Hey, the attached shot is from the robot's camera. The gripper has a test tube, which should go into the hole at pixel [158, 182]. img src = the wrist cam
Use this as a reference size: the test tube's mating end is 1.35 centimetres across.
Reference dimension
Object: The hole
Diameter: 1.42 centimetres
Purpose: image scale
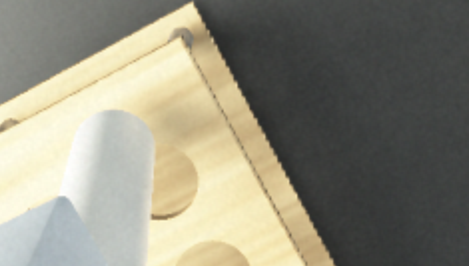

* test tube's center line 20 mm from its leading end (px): [107, 191]

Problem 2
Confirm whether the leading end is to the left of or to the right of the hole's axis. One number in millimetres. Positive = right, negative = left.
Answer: -9
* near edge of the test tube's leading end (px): [125, 113]
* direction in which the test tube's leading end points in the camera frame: [-0.03, -0.36, 0.93]

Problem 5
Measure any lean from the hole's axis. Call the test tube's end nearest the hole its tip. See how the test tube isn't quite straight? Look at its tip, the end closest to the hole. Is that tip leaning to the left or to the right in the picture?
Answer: Left

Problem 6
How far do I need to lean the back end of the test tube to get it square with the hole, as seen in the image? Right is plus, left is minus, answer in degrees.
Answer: -4°
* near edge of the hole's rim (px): [170, 145]
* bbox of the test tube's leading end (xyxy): [78, 111, 151, 180]
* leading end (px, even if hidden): [114, 146]
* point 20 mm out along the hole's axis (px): [149, 216]
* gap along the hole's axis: 12 mm

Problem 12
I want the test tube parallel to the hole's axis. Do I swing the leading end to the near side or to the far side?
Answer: far side

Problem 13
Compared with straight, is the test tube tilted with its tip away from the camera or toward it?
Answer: It's tilted with its tip toward the camera.

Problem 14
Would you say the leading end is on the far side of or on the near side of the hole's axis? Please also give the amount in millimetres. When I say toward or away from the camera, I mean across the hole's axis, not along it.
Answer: 7 mm to the near side
